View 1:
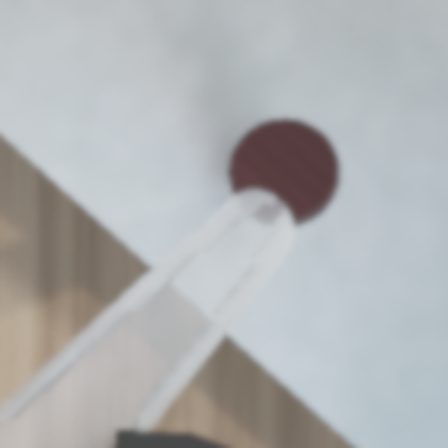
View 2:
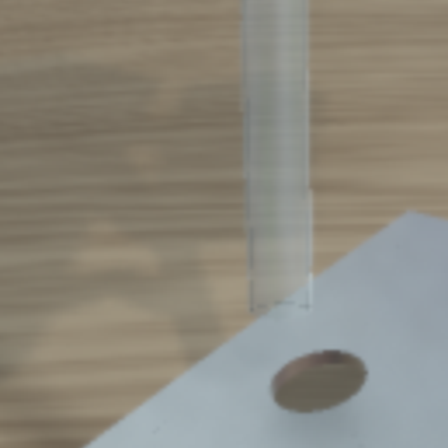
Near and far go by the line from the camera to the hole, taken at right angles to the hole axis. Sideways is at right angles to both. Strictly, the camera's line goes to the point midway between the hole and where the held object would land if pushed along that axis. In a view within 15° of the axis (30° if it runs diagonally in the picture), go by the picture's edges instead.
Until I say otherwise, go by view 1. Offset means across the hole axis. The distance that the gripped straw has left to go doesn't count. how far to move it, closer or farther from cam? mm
closer, 1.6 mm
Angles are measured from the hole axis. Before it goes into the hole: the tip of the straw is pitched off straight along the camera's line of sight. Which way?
Away from the lens
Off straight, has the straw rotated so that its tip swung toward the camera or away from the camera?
Away from the camera
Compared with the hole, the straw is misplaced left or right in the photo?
Left
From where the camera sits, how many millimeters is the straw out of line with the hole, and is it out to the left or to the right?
5.4 mm, to the left
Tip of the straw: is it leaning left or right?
Right.
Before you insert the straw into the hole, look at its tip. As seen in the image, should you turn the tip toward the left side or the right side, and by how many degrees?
The left side, 13 degrees
